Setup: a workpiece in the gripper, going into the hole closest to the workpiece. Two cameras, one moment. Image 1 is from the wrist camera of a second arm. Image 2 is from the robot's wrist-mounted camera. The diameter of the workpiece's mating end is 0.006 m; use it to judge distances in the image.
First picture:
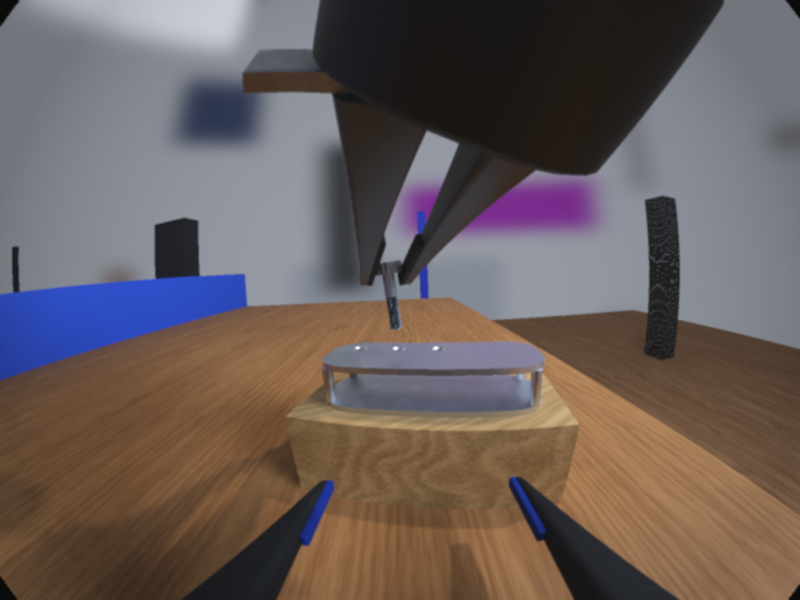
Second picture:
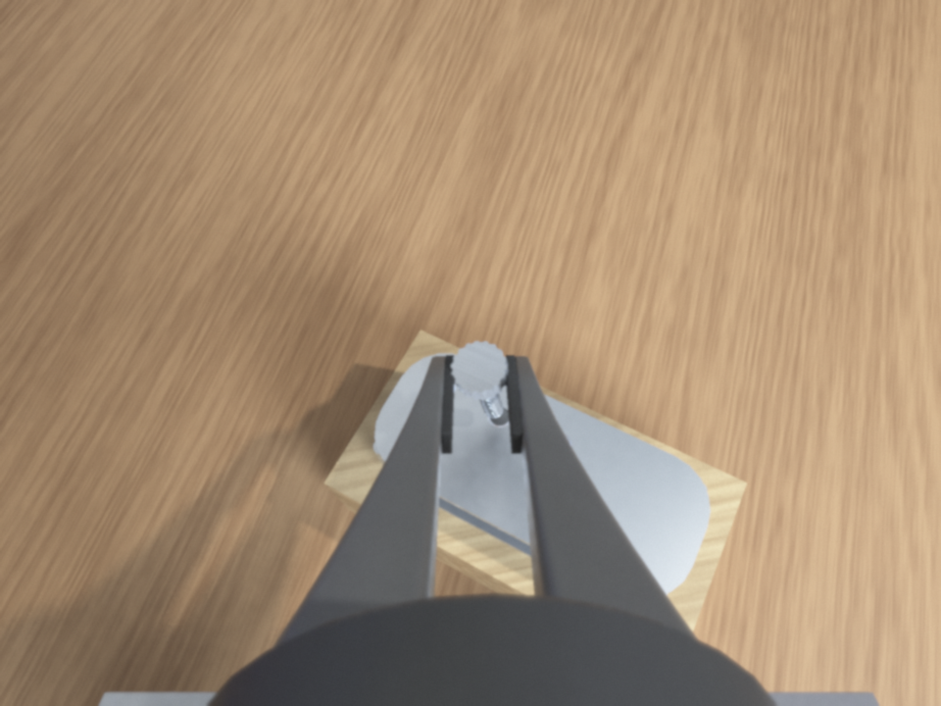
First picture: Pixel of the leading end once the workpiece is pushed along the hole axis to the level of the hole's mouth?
[397, 350]
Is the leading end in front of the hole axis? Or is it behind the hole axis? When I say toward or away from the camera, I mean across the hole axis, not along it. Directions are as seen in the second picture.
In front
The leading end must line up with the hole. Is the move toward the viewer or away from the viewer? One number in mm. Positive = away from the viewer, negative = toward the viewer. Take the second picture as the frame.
2.1
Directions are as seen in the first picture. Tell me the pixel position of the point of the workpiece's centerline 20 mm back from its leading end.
[390, 288]
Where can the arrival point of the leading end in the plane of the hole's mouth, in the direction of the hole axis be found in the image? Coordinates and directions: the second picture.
[493, 421]
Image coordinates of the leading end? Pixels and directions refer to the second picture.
[493, 409]
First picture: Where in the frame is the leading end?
[396, 328]
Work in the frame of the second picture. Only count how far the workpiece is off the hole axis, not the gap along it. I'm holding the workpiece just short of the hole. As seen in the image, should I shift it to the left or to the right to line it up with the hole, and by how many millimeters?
To the right, 1.8 mm
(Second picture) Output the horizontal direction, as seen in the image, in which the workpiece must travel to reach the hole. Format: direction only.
right
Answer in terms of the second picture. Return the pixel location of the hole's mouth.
[499, 415]
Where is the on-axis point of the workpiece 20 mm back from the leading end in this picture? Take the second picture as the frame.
[485, 384]
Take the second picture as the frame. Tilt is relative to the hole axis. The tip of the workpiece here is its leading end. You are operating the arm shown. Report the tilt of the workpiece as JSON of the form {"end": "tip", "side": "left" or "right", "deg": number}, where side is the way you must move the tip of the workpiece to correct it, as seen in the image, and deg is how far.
{"end": "tip", "side": "left", "deg": 6}
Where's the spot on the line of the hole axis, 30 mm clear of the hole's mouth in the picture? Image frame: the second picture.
[500, 377]
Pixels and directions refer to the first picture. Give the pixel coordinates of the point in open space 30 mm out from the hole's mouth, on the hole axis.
[397, 289]
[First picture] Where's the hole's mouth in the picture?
[399, 348]
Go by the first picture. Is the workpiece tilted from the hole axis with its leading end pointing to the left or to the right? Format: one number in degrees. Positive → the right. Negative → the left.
6
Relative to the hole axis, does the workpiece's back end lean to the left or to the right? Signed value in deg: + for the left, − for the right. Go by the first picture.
6
